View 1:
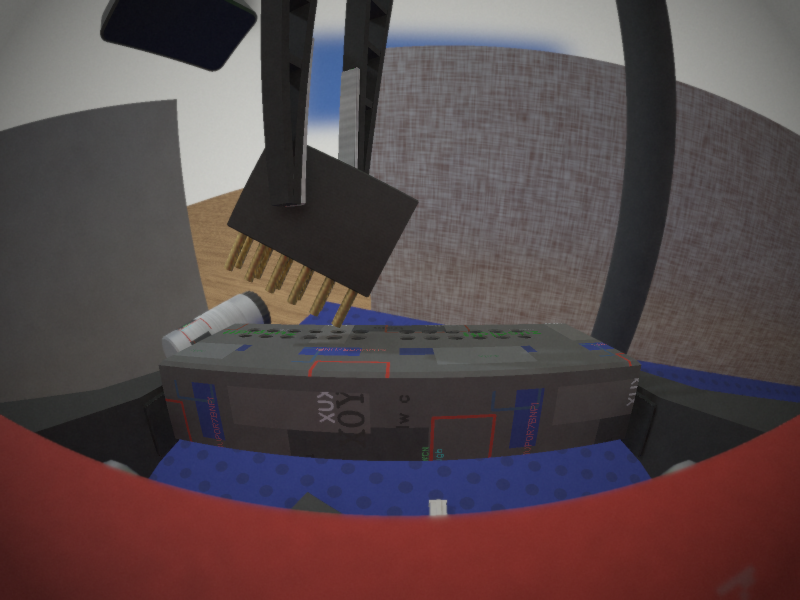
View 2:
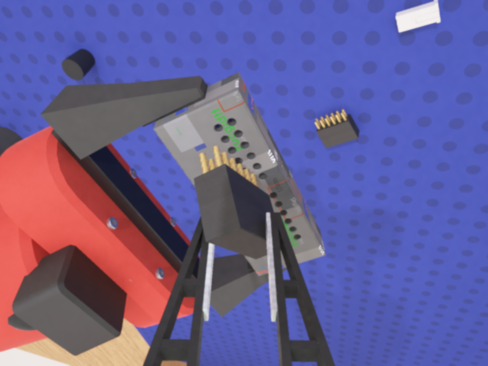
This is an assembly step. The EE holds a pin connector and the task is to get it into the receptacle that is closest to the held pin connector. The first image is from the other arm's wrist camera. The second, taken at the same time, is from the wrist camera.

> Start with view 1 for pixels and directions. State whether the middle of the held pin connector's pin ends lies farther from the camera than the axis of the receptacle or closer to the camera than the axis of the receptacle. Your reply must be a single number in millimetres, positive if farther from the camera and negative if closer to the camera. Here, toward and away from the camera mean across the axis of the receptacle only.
-2

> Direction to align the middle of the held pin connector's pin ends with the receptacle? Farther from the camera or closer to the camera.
farther

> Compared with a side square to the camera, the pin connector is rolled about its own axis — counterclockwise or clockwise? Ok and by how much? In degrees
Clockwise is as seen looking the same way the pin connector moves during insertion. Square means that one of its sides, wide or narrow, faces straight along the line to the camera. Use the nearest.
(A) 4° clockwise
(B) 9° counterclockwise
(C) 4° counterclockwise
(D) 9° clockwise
D

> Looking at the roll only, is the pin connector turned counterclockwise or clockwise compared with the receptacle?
counterclockwise

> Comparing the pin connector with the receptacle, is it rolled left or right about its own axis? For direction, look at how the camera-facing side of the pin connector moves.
right

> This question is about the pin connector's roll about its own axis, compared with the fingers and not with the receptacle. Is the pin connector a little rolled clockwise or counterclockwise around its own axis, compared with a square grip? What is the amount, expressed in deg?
counterclockwise, 29°
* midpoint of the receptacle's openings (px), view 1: (302, 333)
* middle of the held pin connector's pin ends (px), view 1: (283, 294)
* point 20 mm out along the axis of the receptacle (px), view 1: (299, 241)
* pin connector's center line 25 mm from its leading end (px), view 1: (337, 185)
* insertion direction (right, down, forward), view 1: [0.00, 0.99, 0.15]
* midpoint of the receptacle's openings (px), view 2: (241, 153)
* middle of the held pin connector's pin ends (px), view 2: (229, 165)
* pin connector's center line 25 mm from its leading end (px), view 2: (245, 233)
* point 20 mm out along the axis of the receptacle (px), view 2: (241, 188)
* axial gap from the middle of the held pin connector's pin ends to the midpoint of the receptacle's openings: 9 mm
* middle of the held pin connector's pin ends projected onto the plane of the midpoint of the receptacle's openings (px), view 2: (230, 151)
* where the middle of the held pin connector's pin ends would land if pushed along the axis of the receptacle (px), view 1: (285, 337)

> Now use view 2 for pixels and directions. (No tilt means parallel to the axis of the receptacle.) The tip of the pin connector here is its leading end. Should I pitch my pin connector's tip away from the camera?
Yes.

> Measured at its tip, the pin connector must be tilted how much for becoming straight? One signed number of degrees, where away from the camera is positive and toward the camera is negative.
+24°
